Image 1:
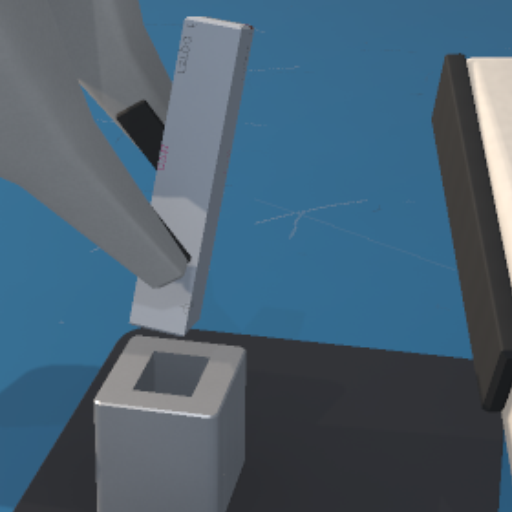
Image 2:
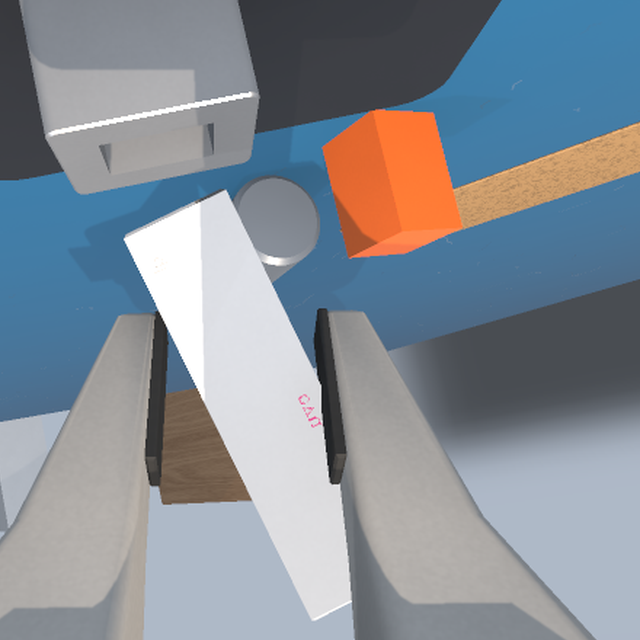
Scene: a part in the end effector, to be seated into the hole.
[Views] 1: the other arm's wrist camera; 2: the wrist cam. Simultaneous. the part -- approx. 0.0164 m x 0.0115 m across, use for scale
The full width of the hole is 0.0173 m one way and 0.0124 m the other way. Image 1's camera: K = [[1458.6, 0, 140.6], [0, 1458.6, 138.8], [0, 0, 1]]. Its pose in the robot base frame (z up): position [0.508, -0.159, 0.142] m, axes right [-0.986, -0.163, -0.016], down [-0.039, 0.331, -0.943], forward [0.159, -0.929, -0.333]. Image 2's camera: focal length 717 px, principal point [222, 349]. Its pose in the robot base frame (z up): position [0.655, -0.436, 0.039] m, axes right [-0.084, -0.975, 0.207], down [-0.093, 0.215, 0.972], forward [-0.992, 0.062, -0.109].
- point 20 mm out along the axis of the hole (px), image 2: [185, 274]
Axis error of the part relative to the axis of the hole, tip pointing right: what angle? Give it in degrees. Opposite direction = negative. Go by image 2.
-14
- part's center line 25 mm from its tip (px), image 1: [186, 205]
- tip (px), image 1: [164, 323]
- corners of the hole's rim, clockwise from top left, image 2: [98, 145], [213, 122], [213, 155], [110, 175]
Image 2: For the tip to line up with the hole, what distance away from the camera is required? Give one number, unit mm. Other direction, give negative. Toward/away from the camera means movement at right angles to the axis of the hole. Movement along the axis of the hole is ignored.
+1.5
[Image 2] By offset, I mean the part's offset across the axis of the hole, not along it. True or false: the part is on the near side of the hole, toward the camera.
True
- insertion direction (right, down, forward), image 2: [-0.21, -0.97, 0.11]
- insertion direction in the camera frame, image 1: [0.02, 0.94, 0.33]
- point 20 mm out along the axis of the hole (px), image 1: [171, 285]
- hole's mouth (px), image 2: [159, 150]
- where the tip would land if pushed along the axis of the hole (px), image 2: [159, 146]
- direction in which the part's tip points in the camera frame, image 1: [-0.18, 0.98, 0.13]
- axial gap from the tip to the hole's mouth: 11.4 mm
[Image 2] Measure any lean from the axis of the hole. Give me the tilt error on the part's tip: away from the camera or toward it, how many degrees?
Toward the camera, 8°
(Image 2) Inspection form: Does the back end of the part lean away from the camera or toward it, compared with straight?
The back end leans 8° away from the camera.
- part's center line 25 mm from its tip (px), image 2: [246, 365]
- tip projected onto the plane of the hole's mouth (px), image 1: [165, 372]
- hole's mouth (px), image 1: [172, 373]
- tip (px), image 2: [174, 217]
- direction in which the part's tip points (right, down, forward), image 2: [-0.44, -0.90, -0.04]
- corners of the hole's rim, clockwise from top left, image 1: [153, 351], [210, 357], [191, 397], [132, 389]
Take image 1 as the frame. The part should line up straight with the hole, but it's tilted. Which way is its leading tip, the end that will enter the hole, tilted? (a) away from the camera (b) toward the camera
b
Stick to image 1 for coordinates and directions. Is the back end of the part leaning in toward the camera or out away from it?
away
